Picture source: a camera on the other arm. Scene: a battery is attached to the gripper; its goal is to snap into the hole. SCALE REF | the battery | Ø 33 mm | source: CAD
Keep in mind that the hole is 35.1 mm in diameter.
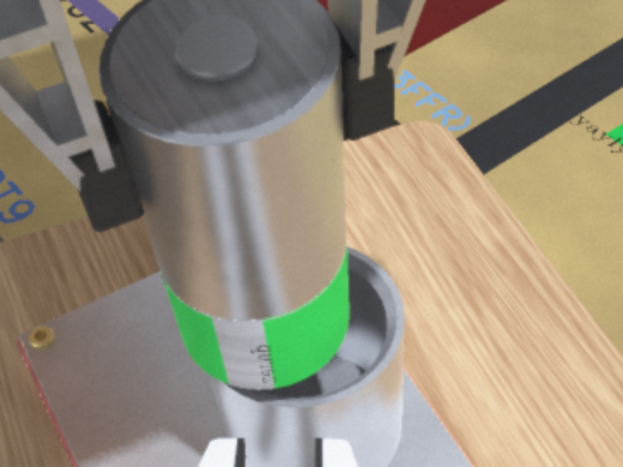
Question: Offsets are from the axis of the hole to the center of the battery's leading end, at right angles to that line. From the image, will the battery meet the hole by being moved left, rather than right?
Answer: No
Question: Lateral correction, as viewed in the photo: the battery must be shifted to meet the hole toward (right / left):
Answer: Right
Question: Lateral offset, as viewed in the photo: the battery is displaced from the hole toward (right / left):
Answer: Left
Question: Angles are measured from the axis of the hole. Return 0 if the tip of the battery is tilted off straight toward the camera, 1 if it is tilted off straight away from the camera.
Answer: 1
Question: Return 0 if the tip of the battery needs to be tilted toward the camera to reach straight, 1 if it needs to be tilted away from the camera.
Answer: 0
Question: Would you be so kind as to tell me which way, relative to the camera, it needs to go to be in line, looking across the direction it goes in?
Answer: Away from the camera
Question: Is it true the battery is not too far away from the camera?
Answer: Yes
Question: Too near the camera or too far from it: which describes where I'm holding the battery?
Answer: Too near the camera.
